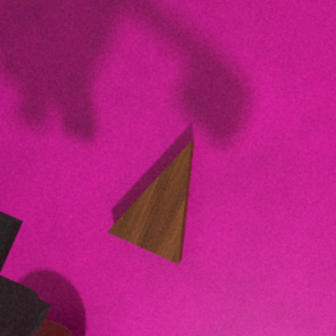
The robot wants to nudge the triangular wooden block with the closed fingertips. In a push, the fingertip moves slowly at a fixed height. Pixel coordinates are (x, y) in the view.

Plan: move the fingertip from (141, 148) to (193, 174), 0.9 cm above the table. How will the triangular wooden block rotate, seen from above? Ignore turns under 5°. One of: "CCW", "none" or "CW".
CW
